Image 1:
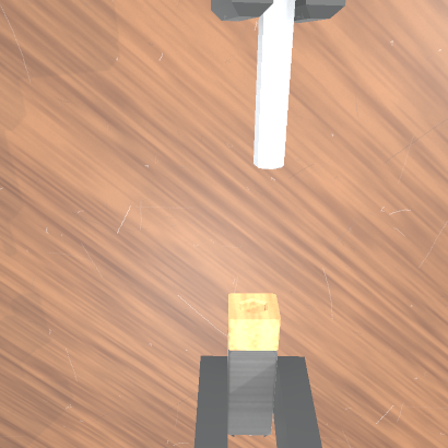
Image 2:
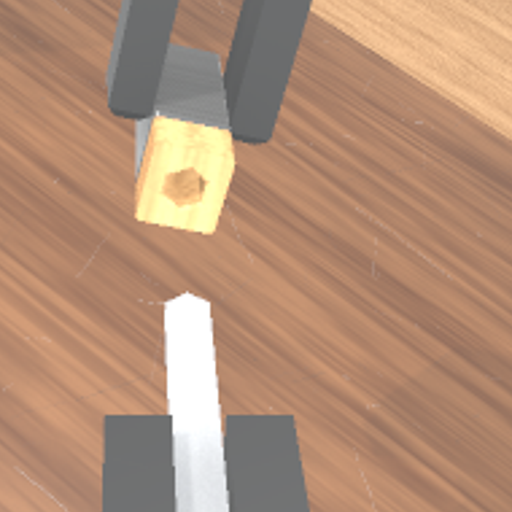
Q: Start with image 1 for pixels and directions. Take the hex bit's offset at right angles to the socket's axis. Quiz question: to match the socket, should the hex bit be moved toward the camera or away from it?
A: Away from it
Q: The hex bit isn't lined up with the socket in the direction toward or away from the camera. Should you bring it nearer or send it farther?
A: Farther
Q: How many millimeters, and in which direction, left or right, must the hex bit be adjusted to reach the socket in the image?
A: 1.5 mm, left
